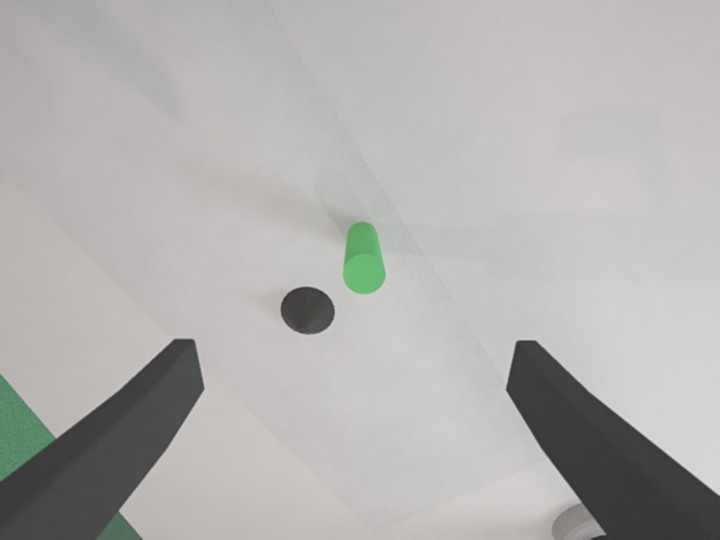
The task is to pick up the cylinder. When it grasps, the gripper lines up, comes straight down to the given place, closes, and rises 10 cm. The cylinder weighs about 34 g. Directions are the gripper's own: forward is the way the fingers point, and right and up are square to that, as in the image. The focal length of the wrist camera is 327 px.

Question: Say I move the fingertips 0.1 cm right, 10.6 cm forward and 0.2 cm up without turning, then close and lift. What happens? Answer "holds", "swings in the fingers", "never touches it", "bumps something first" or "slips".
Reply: holds
